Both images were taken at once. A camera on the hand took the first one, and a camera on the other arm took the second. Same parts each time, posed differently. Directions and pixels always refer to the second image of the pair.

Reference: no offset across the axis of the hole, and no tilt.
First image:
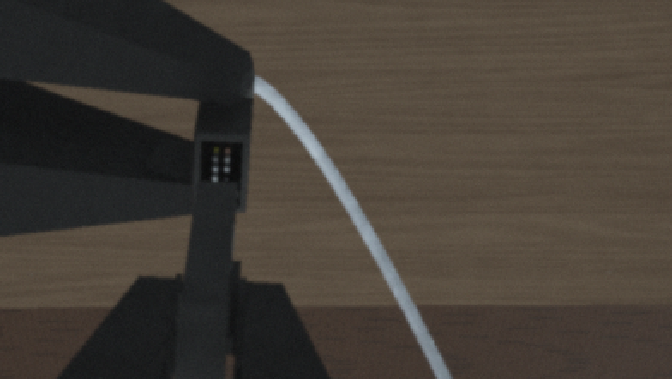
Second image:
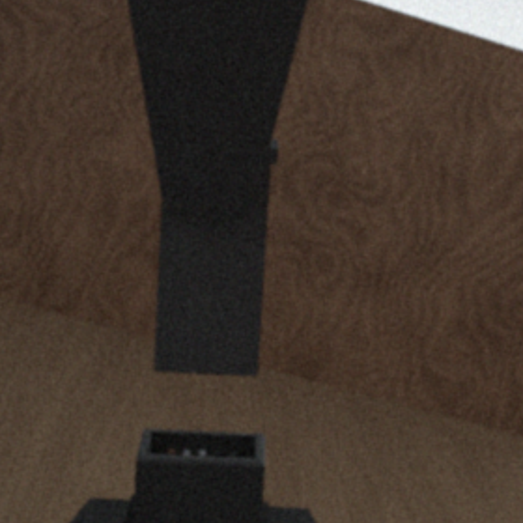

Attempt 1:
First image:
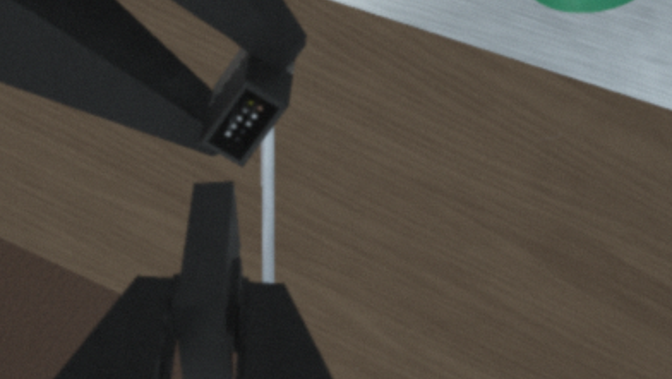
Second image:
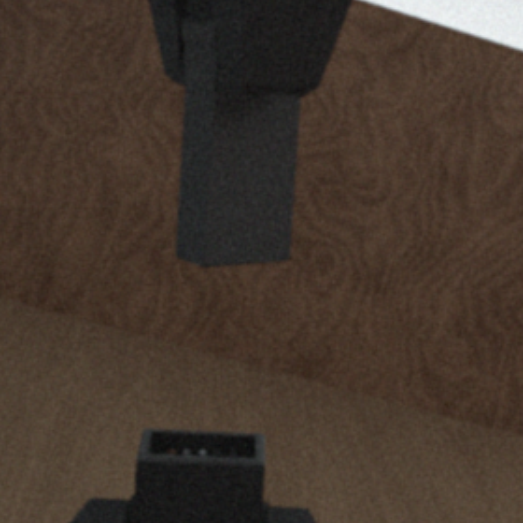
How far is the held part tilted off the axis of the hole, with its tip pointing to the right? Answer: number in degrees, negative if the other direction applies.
-0.3
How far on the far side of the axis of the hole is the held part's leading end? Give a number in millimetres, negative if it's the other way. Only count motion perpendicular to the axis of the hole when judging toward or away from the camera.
-0.3
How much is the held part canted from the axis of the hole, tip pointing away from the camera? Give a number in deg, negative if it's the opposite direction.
-4.3
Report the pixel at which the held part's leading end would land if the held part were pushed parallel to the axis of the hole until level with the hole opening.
(222, 446)
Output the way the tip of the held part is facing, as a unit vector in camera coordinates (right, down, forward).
[-0.07, 0.99, 0.09]

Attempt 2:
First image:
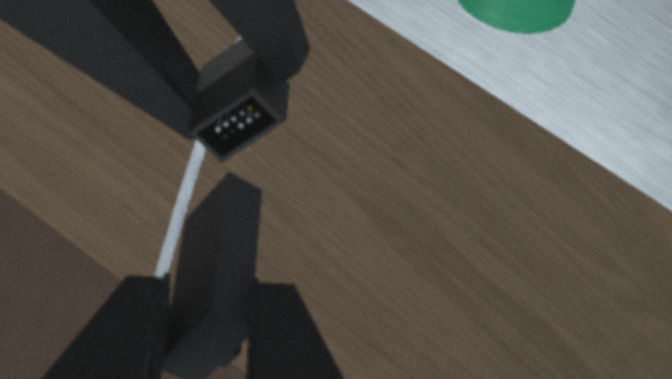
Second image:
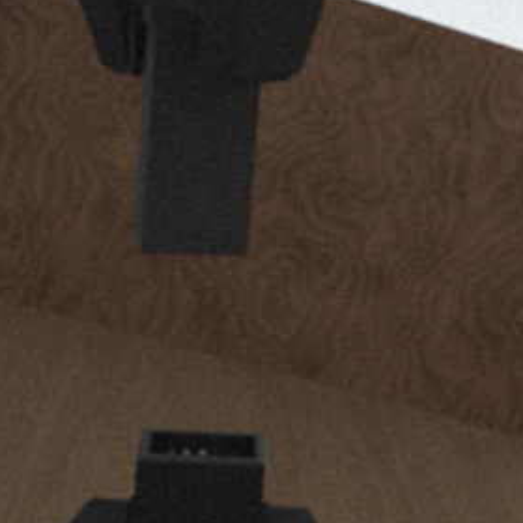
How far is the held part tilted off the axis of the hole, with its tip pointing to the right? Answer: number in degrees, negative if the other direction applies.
-1.1
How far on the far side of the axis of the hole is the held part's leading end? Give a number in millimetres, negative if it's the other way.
-2.7
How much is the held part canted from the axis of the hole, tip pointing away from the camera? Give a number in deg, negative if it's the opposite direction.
-2.6
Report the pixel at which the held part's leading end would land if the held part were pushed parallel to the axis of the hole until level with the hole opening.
(179, 452)
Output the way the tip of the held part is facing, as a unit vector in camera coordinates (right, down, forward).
[-0.08, 0.99, 0.12]

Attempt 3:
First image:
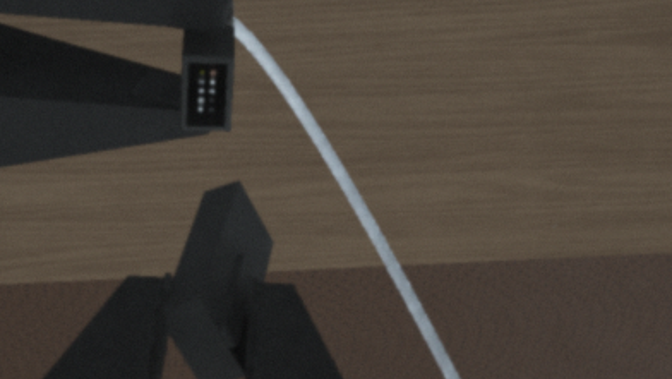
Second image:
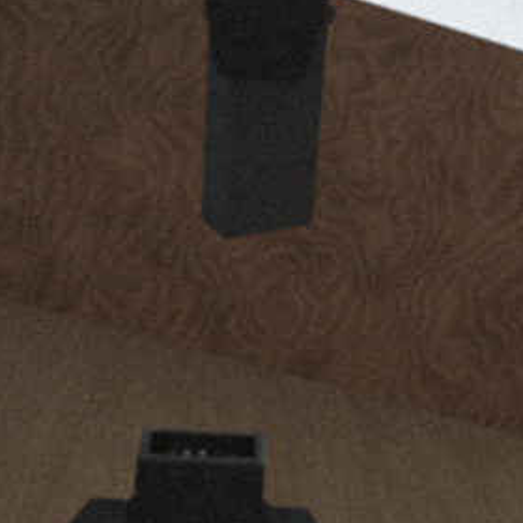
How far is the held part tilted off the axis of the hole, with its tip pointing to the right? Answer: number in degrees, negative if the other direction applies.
0.3
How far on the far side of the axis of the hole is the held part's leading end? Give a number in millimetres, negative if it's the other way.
5.9
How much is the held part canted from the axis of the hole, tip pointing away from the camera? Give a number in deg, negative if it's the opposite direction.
11.4
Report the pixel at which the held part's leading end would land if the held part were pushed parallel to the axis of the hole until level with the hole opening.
(244, 428)
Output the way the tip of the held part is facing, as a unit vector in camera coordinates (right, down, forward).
[-0.07, 0.93, 0.36]

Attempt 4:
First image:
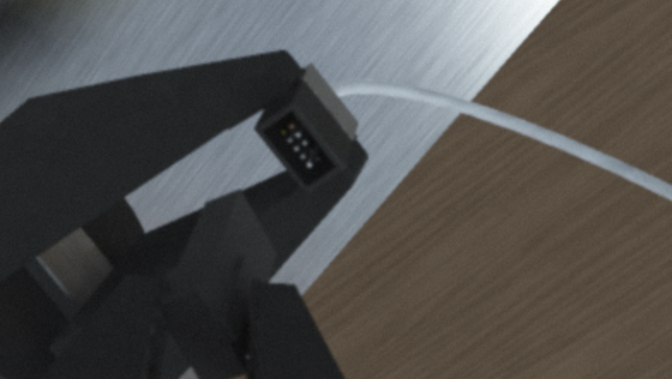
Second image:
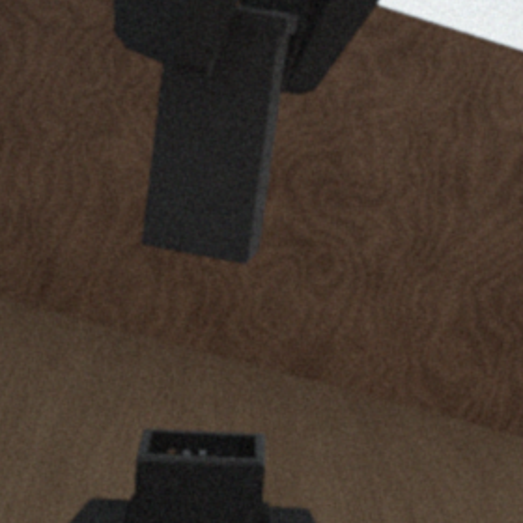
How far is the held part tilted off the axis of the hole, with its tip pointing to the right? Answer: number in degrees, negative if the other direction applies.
-4.1
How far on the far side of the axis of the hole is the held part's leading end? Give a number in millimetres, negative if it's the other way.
-5.4
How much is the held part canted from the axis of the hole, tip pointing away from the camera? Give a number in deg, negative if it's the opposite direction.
2.0
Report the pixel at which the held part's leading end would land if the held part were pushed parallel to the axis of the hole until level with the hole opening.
(189, 462)
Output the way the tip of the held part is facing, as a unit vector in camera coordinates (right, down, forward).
[-0.14, 0.97, 0.20]
